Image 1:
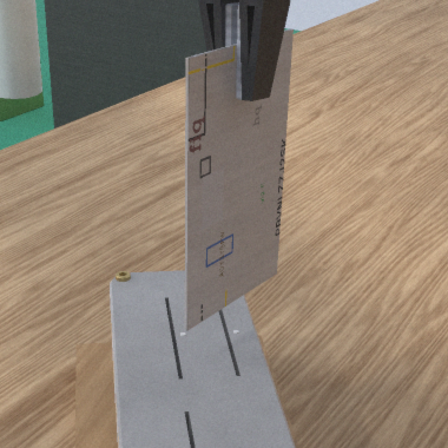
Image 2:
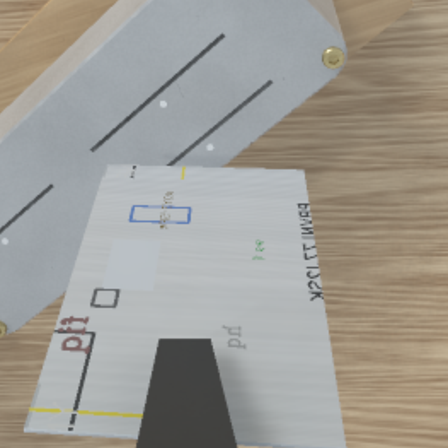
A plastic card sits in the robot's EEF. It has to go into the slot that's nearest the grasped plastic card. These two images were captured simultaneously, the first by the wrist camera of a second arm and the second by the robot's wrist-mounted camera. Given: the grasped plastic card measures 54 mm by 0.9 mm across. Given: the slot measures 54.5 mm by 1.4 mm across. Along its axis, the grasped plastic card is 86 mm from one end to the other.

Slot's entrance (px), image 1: x=226, y=332
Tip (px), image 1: x=233, y=300
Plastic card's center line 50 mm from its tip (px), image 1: x=239, y=161
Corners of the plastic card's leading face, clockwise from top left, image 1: x=187, y=329, x=272, y=274, x=274, y=275, x=189, y=330
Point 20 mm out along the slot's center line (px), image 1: x=228, y=282
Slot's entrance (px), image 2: x=201, y=139
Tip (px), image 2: x=203, y=168
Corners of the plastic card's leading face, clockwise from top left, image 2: x=111, y=164, x=298, y=169, x=298, y=172, x=111, y=167
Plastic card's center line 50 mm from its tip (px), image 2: x=193, y=293
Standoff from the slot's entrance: 12.9 mm
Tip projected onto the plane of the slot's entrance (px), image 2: x=206, y=143
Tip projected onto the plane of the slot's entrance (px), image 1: x=232, y=332
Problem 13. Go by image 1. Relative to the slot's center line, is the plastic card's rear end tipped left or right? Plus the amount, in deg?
Left, 0.3°
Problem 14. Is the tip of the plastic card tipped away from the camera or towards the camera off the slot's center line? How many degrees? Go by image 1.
Towards, 1.2°
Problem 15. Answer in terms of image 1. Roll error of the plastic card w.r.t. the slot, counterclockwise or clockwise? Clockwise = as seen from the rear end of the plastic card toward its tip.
Clockwise
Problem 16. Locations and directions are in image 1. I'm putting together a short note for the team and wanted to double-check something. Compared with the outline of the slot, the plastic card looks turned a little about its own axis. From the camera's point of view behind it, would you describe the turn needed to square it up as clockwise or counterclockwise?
Counterclockwise
